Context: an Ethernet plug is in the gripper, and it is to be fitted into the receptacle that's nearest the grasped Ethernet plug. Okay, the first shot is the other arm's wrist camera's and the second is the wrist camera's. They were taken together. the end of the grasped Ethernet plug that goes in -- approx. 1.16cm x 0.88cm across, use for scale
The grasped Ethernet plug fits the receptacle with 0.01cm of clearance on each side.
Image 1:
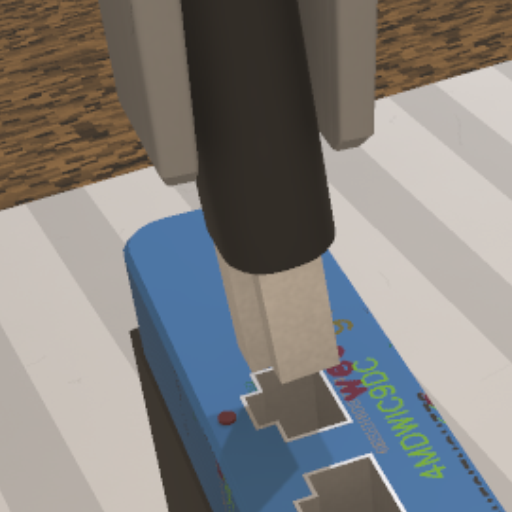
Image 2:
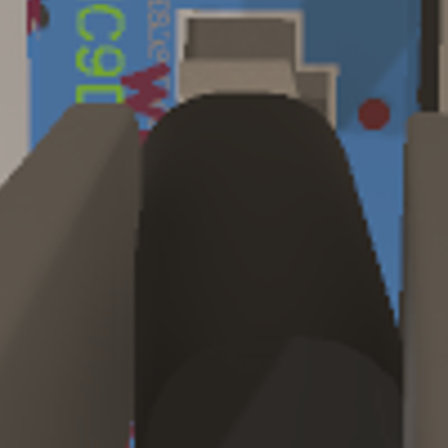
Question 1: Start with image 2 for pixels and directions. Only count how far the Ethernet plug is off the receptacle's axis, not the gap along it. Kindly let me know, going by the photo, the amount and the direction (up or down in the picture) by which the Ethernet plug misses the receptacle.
Down, 1.0 mm
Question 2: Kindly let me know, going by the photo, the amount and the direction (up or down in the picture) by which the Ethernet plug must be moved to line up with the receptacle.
Up, 1.0 mm
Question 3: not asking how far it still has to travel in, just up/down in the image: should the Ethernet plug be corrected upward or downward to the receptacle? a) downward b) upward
b
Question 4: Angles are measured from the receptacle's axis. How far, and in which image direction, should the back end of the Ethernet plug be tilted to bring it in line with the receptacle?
4° to the left
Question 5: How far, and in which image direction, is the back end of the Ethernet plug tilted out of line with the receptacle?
4° to the right
